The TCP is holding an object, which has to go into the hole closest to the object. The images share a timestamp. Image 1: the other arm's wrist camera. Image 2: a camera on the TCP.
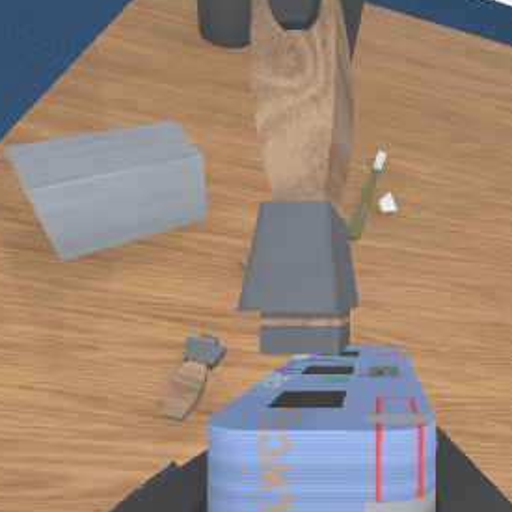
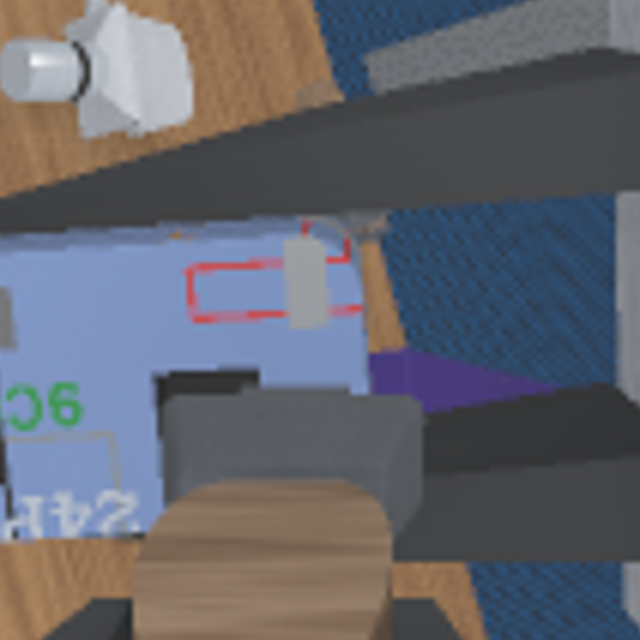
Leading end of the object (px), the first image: (308, 349)
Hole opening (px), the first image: (310, 398)
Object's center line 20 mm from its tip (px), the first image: (308, 217)
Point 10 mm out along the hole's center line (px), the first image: (310, 342)
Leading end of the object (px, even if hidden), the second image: (296, 434)
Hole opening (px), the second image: (210, 420)
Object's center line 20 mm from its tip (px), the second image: (283, 510)
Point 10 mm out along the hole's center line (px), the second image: (199, 452)
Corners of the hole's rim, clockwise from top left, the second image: (153, 374), (257, 368), (266, 465), (163, 471)
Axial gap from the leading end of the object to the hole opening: 10 mm
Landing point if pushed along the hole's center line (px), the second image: (300, 403)
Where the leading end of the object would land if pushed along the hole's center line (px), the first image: (308, 415)
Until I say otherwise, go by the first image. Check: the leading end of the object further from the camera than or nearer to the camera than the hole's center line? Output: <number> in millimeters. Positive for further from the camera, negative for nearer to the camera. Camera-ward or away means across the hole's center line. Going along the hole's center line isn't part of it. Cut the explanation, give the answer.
-10
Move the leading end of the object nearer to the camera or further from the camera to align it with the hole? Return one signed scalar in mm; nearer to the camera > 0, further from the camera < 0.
-10
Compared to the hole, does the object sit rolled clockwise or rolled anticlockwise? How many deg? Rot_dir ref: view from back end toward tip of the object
4° clockwise
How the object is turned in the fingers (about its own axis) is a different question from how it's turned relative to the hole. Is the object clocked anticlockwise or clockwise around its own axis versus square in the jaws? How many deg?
0°
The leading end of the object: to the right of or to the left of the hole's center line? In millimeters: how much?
0 mm
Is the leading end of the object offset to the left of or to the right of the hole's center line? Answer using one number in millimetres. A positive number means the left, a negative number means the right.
0
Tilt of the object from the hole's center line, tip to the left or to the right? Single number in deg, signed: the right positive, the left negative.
0
